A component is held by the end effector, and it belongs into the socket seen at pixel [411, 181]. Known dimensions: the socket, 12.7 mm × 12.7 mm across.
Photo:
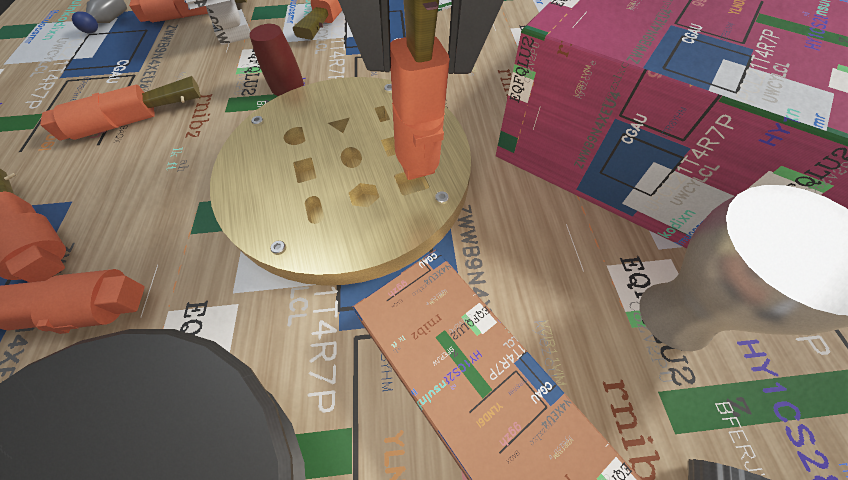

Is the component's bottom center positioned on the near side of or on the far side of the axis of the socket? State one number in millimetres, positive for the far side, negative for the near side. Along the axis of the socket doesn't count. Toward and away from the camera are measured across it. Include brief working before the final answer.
Bottom at [416, 166], socket at [411, 181]
Gap along the axis ≈ 19.9 mm
Pushed straight in, it lands at [418, 197]
Its miss has a component of 17.2 px to the near side
Scale that way ≈ 1.79 px/mm
Offset = 17.2 / 1.79 = 9.6 mm
So: -9.6
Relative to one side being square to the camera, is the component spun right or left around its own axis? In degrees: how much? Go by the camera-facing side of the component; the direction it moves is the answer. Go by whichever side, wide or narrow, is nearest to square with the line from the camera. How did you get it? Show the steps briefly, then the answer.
Across its bottom, its midline runs from [403, 169] to [429, 163]
Square to the camera, that would run from [403, 166] to [430, 167]
So it's rolled about 20° right
So: 20° right
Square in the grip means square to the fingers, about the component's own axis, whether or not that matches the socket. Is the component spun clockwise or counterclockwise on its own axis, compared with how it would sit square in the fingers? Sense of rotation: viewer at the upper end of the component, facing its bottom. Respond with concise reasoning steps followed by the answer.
Across its bottom, its midline runs from [403, 169] to [429, 163]
Square in the fingers, that would run from [403, 166] to [430, 167]
So it's rolled about 20° counterclockwise
So: Counterclockwise
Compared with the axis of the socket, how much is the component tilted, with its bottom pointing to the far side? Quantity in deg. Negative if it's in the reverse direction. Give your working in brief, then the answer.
Bottom at [416, 166]
50 mm back along its center line: [419, 40]
If it were straight, that would be at [408, 38]
The difference has a component of 2.2 px to the near side
At about 2.16 px/mm, that's 2.2 / 2.16 = 1.0 mm
Its upper end leans asin(1.0 / 50) = 1° that way, so its bottom points to the far side
So: 1
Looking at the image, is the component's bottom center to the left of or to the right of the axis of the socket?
Right
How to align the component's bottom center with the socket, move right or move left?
Left
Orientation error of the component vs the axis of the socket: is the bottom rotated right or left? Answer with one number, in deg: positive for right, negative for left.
-3
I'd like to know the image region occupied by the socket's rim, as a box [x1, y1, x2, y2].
[393, 167, 429, 195]
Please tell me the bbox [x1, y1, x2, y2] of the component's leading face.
[399, 153, 434, 180]
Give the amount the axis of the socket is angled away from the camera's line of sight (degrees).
40
